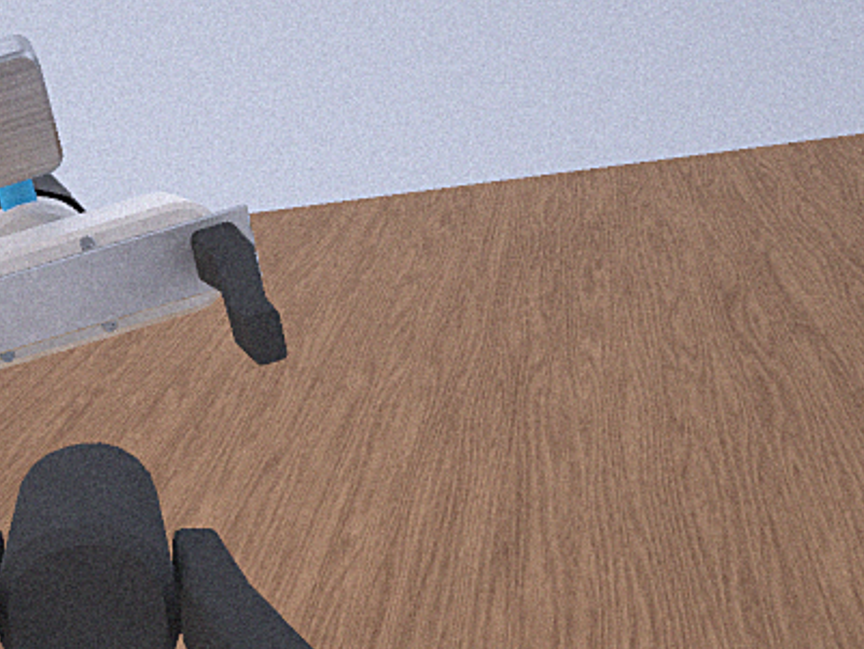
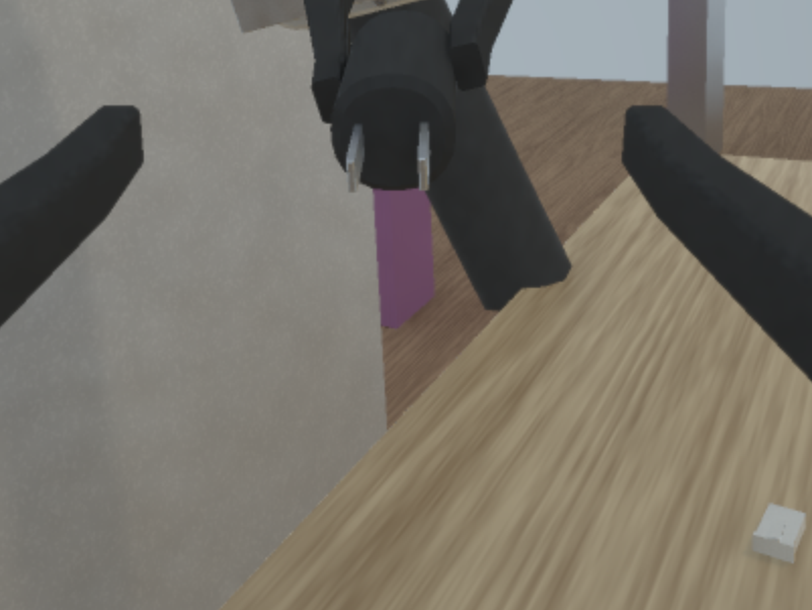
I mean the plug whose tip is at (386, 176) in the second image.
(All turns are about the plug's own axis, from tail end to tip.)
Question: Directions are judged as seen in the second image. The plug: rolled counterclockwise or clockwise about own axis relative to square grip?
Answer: clockwise
